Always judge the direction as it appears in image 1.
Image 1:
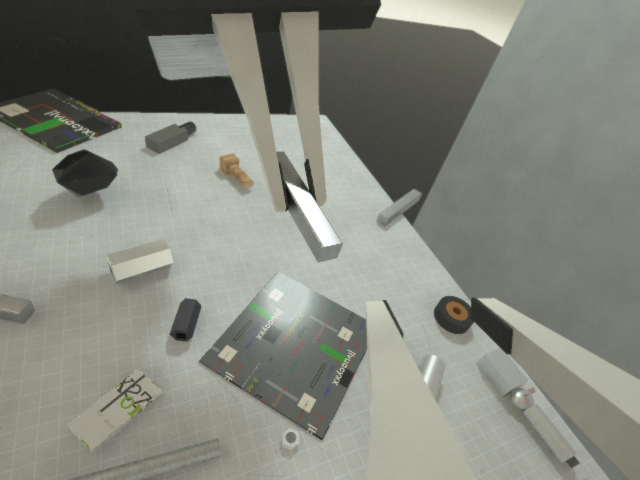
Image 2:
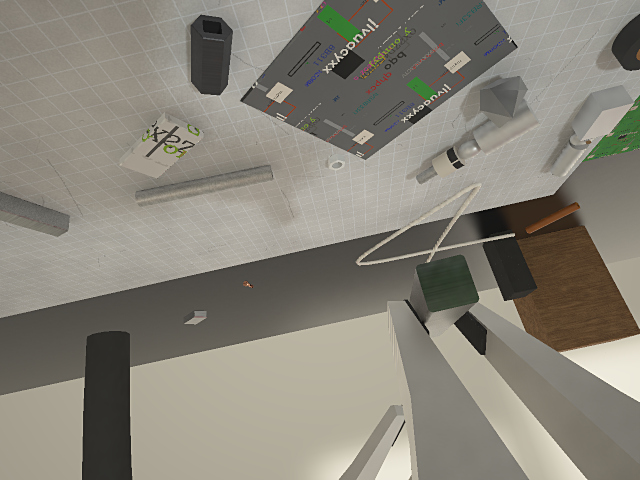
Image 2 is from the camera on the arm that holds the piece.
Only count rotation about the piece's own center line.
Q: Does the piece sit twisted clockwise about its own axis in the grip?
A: Yes
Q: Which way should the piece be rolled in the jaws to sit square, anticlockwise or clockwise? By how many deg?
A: 9.9 deg anticlockwise
